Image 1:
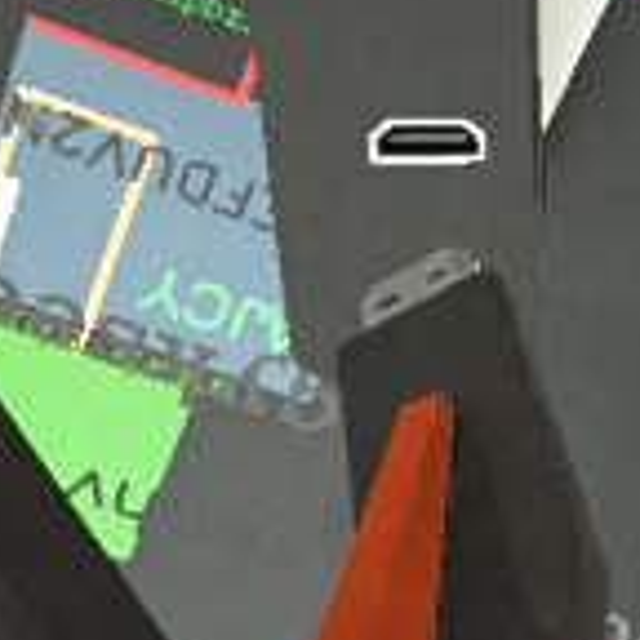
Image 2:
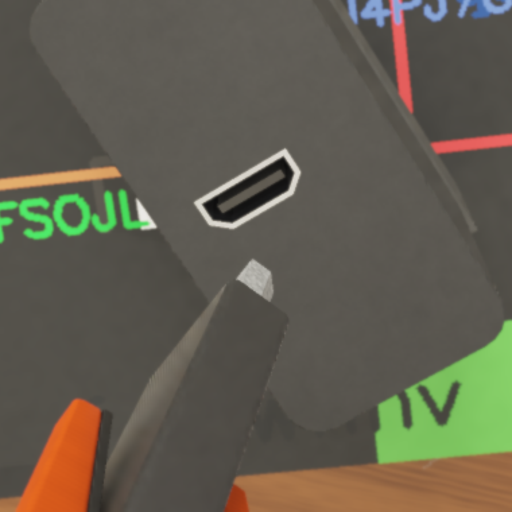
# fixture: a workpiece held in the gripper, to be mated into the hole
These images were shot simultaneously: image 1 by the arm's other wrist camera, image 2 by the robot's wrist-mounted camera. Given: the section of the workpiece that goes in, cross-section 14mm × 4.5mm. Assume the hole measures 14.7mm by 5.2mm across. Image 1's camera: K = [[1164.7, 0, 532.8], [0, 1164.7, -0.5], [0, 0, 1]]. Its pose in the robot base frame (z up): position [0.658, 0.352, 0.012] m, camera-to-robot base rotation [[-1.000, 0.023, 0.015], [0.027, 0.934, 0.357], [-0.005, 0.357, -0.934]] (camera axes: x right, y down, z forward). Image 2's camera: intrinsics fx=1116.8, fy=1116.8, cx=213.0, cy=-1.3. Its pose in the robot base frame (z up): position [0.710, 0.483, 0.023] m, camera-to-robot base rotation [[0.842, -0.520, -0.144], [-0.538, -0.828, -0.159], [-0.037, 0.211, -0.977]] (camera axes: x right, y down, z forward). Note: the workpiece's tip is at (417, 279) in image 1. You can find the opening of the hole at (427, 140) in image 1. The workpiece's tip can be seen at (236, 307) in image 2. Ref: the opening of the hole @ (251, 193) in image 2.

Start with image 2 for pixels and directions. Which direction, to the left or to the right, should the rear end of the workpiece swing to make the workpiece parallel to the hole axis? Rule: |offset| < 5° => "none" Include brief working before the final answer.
Leading end at (236, 307)
30 mm back along its center line: (163, 475)
If it were straight, that would be at (231, 459)
The difference has a component of 67.9 px to the left
At about 10.46 px/mm, that's 67.9 / 10.46 = 6.5 mm
Its rear end leans asin(6.5 / 30) = 13° that way, so its leading end points to the right
So: right
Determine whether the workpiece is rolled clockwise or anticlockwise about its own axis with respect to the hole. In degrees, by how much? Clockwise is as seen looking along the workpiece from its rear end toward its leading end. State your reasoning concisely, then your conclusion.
Across its leading end, its midline runs from (221, 296) to (251, 318)
Matched to the hole, that would run from (226, 292) to (246, 322)
So it's rolled about 24° anticlockwise
So: 24° anticlockwise
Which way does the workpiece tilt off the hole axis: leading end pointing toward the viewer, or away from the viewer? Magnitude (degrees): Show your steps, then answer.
Leading end at (236, 307)
30 mm back along its center line: (163, 475)
If it were straight, that would be at (231, 459)
The difference has a component of 23.8 px away from the viewer
At about 9.3 px/mm, that's 23.8 / 9.3 = 2.6 mm
Its rear end leans asin(2.6 / 30) = 5° that way, so its leading end points toward the viewer
So: 5° toward
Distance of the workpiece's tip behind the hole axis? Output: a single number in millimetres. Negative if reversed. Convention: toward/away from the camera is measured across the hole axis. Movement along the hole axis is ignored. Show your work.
Image 2: leading end at (236, 307), hole at (251, 193)
Image 1: leading end at (417, 279), hole at (427, 140)
Let g be the gap along the axis, d the offset away from image 2's camera, and s the offset to the right in image 2
s ≈ -1.6 mm
In image 2 it looks 13.6 mm out along the axis: 0.38 g + 0.93 d + 0.01 s = 13.6
In image 1 it looks 15.7 mm out along the axis: 0.47 g - 0.83 d - 0.31 s = 15.7
Solving: g = 33.8 mm, d = 0.8 mm
So: 0.8
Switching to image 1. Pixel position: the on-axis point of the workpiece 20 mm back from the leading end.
(444, 400)
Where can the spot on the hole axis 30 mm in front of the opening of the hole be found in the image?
(404, 260)
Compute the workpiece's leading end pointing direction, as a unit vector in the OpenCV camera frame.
[-0.22, -0.39, 0.89]
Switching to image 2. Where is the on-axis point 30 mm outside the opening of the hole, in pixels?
(250, 285)
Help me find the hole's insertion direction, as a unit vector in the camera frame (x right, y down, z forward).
[0.04, -0.21, 0.98]
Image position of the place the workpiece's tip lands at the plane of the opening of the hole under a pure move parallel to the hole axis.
(240, 199)
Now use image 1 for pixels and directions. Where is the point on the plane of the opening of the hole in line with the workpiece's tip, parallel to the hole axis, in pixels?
(440, 140)
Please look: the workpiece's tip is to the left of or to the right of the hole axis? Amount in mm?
1.9 mm right
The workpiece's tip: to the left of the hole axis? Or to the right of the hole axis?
right
